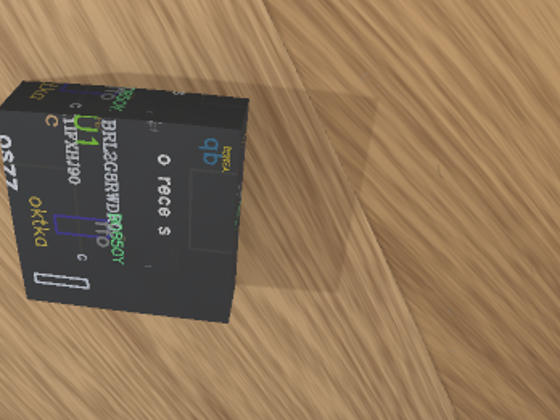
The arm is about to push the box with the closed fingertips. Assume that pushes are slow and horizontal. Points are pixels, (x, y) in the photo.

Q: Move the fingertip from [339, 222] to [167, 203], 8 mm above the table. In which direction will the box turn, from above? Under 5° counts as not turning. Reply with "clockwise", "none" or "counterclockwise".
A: none
